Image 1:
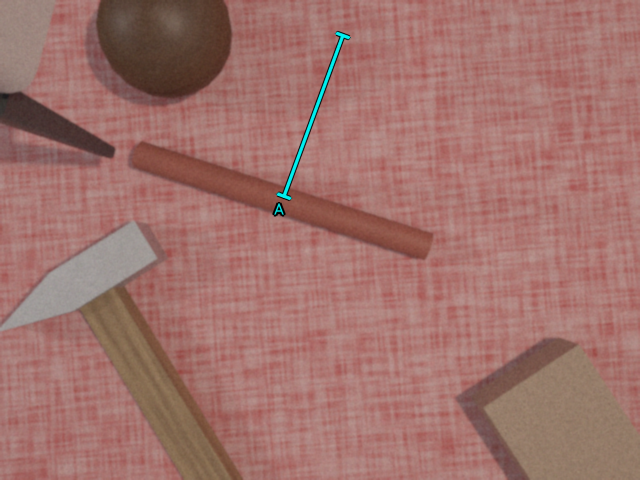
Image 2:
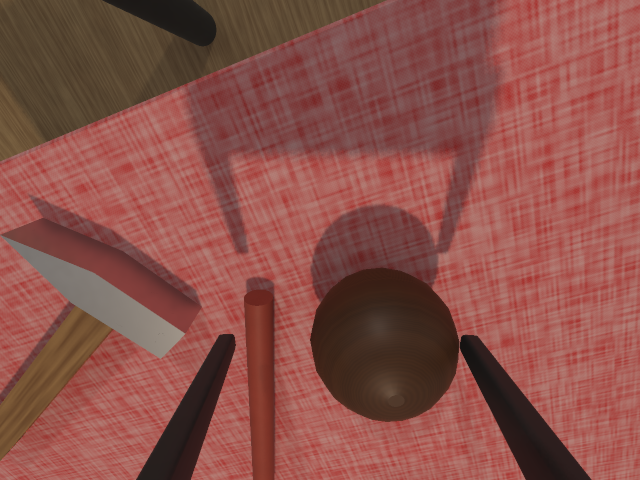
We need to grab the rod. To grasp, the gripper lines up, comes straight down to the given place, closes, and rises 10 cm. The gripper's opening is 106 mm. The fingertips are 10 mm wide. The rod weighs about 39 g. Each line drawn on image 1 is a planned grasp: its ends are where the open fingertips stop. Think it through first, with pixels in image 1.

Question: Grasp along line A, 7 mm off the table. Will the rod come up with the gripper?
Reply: Open fingertips: (284, 196) and (342, 35)
Way in: a finger hits the rod at (274, 196).
Answer: No.
